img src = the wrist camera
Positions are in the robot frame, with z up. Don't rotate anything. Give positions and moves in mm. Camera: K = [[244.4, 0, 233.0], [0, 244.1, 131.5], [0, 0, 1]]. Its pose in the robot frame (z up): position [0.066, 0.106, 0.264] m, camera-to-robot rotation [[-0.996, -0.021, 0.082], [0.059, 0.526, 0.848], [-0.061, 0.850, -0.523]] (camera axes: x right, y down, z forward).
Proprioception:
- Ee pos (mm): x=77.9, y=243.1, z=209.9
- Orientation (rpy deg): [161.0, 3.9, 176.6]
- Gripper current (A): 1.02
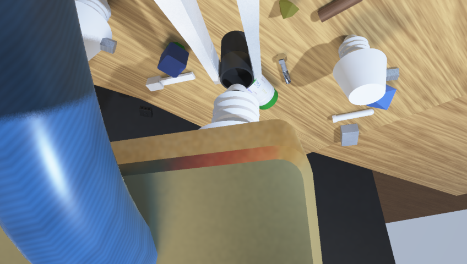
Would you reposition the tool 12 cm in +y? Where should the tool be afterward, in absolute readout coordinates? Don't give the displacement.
x=77.9, y=363.1, z=209.9
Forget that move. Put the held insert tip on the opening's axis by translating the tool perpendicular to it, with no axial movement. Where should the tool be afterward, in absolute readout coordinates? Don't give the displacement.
x=78.0, y=240.9, z=209.9
